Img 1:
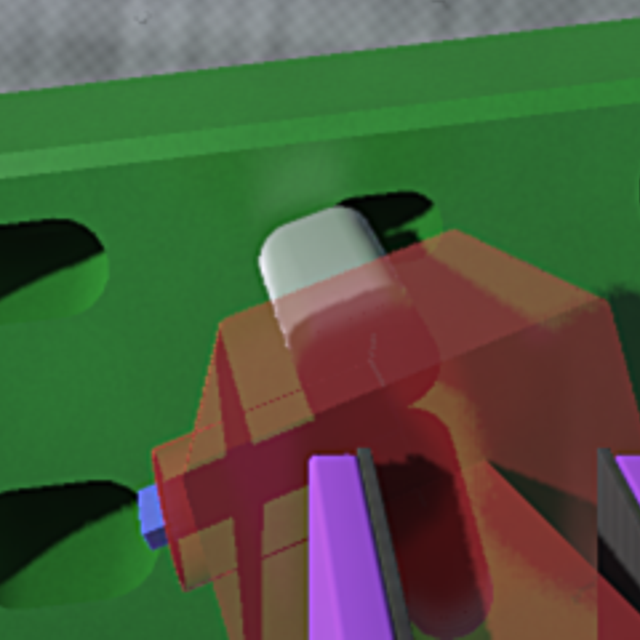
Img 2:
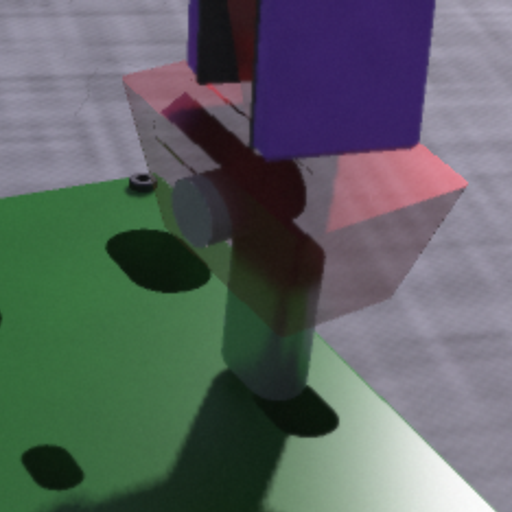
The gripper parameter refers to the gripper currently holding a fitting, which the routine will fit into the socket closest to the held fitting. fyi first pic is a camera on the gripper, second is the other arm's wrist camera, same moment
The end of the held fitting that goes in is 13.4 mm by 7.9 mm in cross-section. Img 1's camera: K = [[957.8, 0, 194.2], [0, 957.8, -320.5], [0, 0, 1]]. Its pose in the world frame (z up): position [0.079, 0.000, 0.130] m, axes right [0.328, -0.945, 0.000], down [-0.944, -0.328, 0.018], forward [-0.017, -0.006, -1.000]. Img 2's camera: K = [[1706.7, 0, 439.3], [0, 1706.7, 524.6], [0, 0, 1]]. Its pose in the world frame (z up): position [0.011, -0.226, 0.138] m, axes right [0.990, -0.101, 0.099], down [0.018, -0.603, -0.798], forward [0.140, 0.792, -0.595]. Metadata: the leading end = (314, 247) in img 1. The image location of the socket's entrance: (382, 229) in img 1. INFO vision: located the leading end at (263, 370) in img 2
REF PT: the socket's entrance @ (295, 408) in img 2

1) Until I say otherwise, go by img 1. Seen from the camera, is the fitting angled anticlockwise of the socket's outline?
Yes
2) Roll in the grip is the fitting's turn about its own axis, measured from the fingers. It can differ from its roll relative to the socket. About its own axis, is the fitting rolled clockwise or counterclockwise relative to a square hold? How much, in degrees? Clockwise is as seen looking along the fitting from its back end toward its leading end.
Counterclockwise, 16°
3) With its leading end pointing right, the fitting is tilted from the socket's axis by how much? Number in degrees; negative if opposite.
-8
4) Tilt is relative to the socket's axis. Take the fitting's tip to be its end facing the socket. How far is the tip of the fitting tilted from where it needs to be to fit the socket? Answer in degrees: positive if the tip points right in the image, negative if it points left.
-8°
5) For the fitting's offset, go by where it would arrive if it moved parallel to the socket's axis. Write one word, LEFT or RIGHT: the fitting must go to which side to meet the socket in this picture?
RIGHT
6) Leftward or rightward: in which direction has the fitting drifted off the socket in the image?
Leftward
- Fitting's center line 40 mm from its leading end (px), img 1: (461, 568)
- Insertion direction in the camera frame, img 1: [0.00, -0.02, 1.00]
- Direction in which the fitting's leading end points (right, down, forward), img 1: [-0.15, -0.01, 0.99]
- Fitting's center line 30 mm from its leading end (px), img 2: (287, 175)
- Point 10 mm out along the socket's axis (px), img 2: (299, 340)
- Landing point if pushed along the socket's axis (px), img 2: (263, 377)
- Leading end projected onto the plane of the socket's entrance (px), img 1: (313, 241)
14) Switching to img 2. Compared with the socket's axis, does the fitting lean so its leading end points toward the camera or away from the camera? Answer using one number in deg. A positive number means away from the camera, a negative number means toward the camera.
8
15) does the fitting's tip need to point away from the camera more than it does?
no
